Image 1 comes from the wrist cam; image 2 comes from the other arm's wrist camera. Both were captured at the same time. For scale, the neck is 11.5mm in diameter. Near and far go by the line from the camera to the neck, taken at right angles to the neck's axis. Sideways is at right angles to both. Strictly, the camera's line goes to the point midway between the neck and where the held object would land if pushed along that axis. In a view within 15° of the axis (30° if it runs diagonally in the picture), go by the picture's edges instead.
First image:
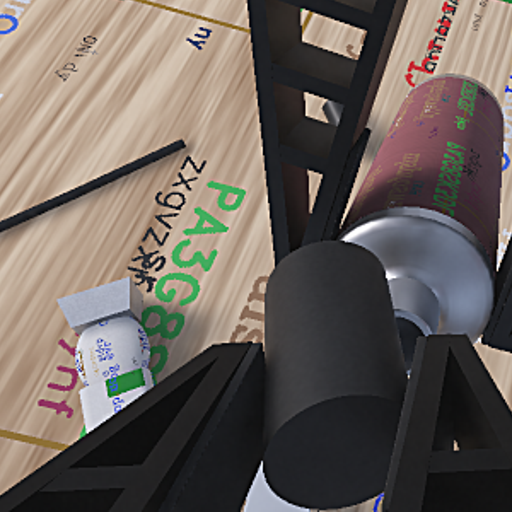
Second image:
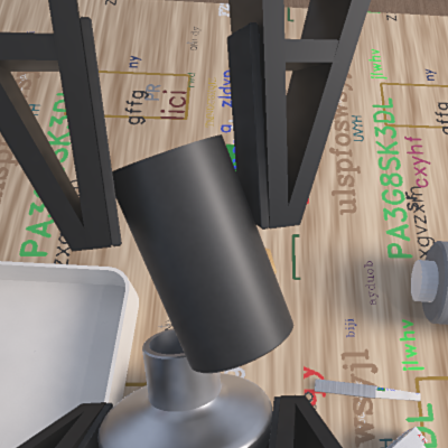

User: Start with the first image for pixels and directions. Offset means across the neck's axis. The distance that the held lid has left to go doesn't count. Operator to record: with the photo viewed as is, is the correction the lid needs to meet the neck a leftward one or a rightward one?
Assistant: Rightward
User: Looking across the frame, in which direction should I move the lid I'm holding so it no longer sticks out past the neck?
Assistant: To the right.
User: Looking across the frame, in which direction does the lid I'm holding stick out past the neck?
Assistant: To the left.
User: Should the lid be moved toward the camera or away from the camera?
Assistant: away from the camera
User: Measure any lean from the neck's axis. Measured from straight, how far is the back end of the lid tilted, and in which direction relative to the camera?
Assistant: 2°, away from the camera
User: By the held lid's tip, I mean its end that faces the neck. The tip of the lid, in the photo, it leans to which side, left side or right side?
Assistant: left
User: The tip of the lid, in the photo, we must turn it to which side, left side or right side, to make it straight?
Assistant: right
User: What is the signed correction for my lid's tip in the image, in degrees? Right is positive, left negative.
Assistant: 17°
